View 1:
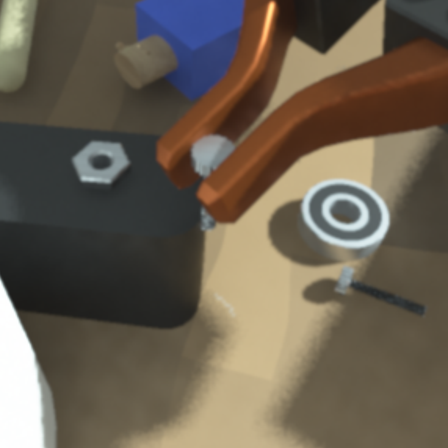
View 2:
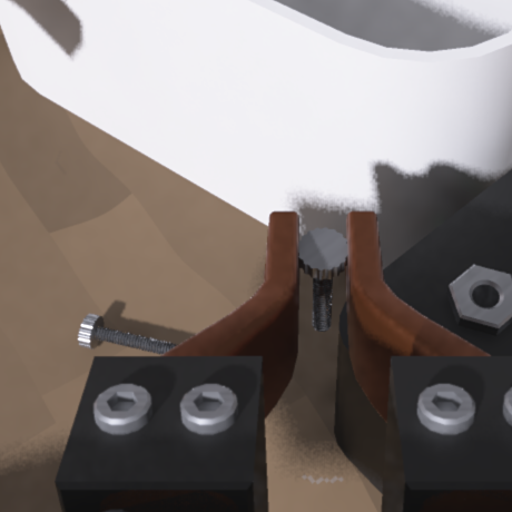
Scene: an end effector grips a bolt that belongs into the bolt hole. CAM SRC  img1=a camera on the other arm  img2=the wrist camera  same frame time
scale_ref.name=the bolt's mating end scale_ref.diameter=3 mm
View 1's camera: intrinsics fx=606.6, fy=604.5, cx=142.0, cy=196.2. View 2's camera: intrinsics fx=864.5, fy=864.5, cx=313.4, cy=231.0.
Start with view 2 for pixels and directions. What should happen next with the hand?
Move the bolt 24.9 mm right and 10.9 mm away from the camera. Then push it straight in.
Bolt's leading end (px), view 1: (208, 224)
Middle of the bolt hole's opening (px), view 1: (101, 160)
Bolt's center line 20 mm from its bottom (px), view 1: (213, 154)
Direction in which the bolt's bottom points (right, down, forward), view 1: [0.04, 0.61, 0.79]
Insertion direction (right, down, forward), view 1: [0.04, 0.61, 0.79]
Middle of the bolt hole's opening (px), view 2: (486, 294)
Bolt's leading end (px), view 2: (321, 324)
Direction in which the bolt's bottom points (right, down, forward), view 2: [0.00, 0.59, 0.81]
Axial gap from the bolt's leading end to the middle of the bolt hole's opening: 0.2 mm
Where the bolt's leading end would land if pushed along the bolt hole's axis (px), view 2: (321, 324)
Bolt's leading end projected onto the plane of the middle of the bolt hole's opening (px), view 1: (208, 225)
